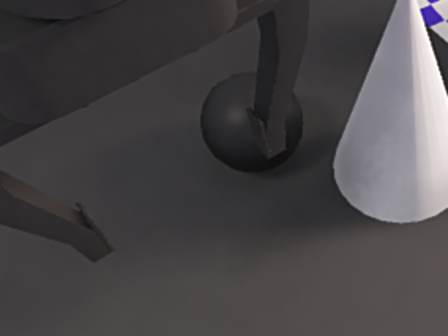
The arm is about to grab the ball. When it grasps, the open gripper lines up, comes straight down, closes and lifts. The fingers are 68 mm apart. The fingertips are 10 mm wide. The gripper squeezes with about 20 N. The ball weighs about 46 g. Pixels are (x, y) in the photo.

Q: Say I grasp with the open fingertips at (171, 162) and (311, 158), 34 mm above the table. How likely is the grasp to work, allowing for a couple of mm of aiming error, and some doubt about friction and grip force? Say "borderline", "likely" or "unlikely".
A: unlikely
